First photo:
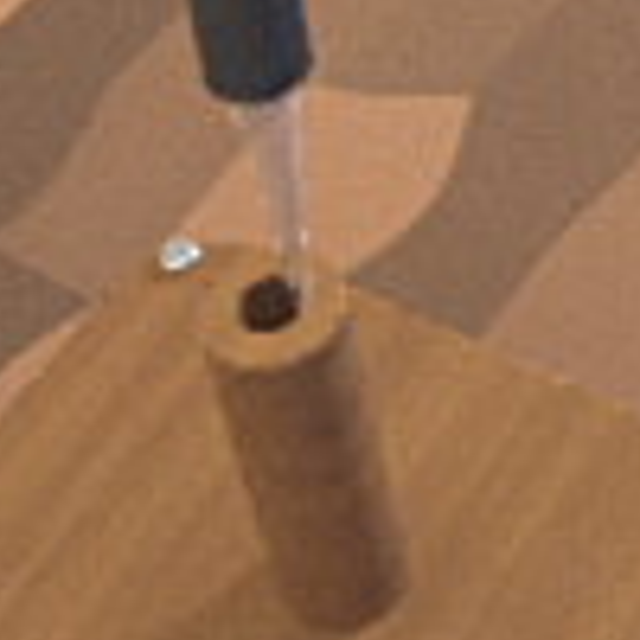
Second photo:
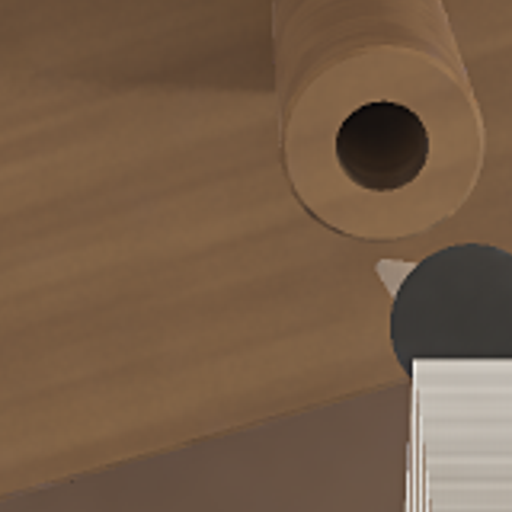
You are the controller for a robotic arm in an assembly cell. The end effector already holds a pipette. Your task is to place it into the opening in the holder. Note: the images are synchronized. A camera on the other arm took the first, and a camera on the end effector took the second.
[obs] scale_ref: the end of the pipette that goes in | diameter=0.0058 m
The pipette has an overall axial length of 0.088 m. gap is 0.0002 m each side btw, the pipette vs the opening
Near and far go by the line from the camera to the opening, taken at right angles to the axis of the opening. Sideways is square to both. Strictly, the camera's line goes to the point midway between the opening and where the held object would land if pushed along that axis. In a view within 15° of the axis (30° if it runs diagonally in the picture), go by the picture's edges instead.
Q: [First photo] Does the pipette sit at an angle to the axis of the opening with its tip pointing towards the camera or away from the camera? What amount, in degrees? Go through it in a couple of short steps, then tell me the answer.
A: Tip at (304, 309)
30 mm back along its center line: (251, 32)
If it were straight, that would be at (244, 85)
The difference has a component of 54.4 px away from the camera
At about 8.95 px/mm, that's 54.4 / 8.95 = 6.1 mm
Its tail end leans asin(6.1 / 30) = 12° that way, so its tip points towards the camera
So: 12° towards

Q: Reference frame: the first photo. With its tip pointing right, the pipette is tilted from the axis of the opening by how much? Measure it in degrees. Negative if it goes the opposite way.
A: -3

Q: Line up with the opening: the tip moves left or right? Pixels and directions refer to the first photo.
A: left

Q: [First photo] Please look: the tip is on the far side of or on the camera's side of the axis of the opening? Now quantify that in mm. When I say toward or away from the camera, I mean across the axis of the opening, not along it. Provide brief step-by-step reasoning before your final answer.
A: The first photo: tip at (304, 309), opening at (269, 304)
The second photo: tip at (384, 267), opening at (382, 146)
Let g be the gap along the axis, d the offset away from the first photo's camera, and s the offset to the right in the first photo
s ≈ 2.8 mm
In the first photo it looks -1.3 mm out along the axis: 0.62 g + 0.79 d - 0.01 s = -1.3
In the second photo it looks 7.9 mm out along the axis: 0.25 g - 0.78 d + 0.57 s = 7.9
Solving: g = 5.9 mm, d = -6.2 mm
So: 6.2 mm to the camera's side
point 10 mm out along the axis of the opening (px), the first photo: (250, 236)
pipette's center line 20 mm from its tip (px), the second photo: (447, 308)
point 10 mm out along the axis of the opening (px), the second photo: (389, 184)
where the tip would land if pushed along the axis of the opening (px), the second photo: (380, 243)
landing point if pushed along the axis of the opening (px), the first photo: (314, 348)
